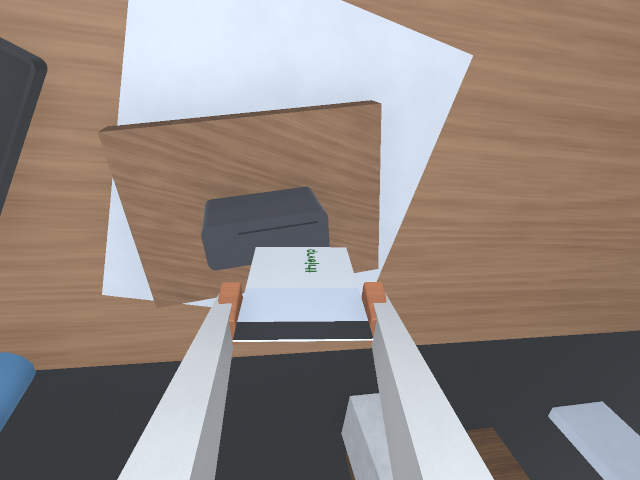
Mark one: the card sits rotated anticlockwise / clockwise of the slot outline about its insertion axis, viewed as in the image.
clockwise
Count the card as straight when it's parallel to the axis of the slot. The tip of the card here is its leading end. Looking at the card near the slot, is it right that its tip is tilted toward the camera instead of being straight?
No
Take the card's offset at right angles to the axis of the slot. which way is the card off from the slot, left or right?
right
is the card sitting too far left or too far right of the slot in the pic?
too far right
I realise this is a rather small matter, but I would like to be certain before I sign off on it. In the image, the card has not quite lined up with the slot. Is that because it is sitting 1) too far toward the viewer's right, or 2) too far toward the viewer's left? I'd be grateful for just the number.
1
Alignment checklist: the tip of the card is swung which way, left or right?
right
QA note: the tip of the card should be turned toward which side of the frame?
Left
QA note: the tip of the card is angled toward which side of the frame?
Right
